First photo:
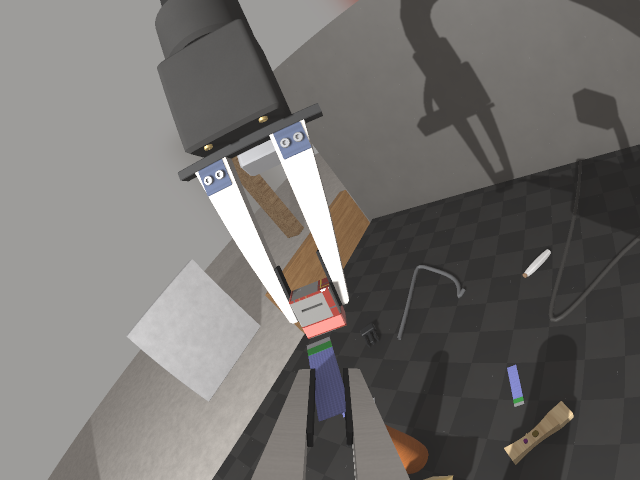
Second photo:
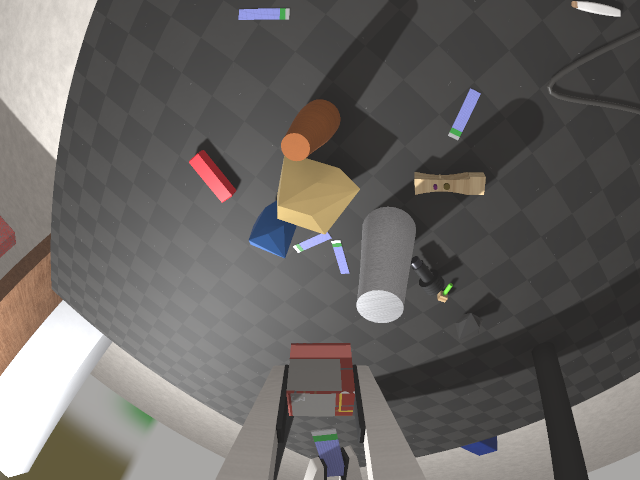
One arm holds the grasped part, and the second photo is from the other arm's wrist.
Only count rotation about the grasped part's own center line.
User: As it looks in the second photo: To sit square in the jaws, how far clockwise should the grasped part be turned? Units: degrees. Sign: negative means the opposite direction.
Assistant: -21
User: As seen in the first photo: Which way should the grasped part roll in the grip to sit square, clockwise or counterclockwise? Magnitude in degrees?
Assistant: Clockwise, 21°
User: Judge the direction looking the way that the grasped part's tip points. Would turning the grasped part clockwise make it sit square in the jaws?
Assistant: Yes
